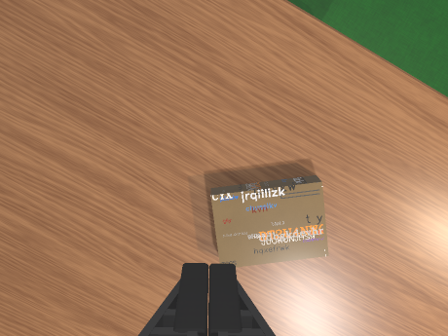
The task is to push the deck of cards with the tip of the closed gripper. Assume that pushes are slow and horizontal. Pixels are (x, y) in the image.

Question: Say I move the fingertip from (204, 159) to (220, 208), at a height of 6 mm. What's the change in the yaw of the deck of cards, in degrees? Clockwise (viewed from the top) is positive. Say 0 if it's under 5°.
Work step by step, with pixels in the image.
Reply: In the image, it goes mostly down.
The center of mass is at (268, 221).
The push's line passes left of the center of mass.
Pushing down, left of the center of mass, turns it counterclockwise.
Answer: -19
